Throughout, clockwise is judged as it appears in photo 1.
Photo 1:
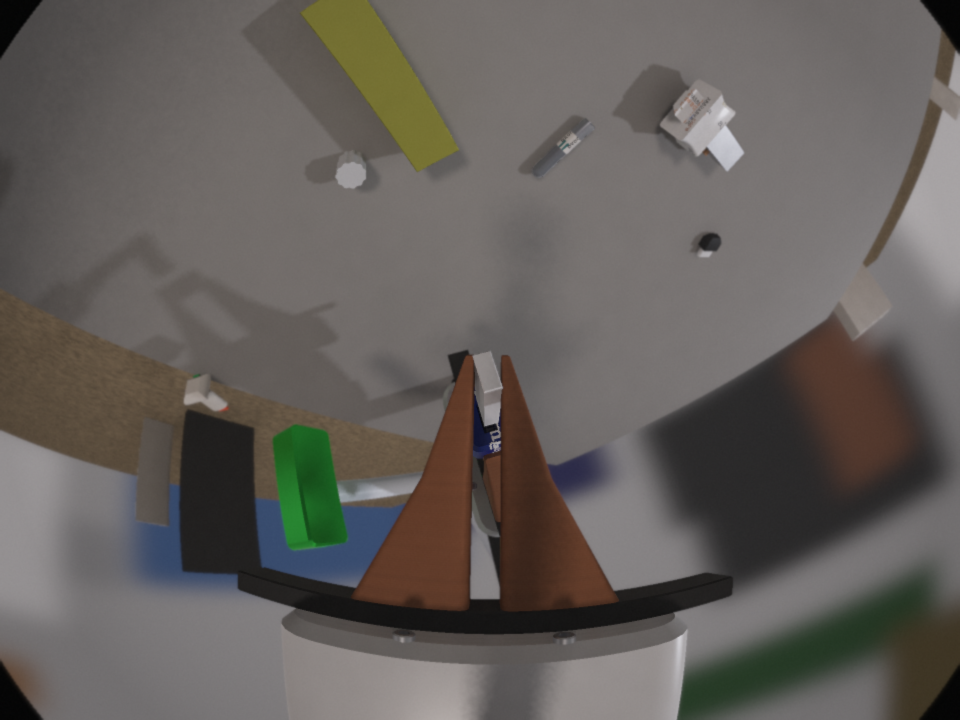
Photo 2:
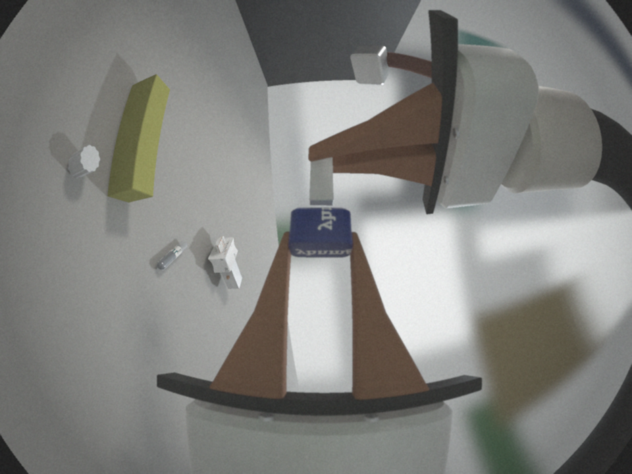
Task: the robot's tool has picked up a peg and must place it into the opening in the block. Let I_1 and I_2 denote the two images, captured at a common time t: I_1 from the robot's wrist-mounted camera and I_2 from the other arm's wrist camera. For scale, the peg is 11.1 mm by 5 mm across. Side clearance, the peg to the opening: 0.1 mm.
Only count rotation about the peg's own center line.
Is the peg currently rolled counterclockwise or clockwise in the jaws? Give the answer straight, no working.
counterclockwise
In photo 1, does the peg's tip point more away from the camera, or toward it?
away
